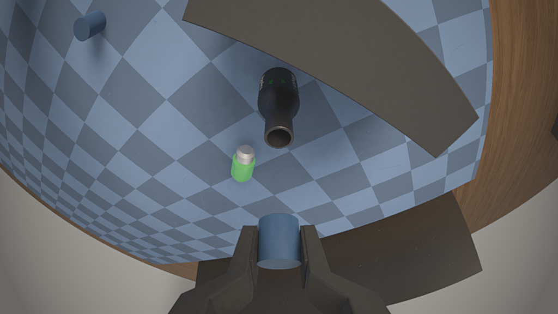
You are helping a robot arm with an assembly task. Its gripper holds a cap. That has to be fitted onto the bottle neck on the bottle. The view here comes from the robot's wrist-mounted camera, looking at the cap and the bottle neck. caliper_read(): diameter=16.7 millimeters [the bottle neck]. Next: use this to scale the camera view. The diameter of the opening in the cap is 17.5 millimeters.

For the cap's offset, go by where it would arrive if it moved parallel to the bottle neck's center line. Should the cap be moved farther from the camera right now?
No
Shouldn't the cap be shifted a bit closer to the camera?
Yes
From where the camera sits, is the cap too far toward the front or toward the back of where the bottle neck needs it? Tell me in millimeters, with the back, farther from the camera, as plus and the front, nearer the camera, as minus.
+18.4 mm
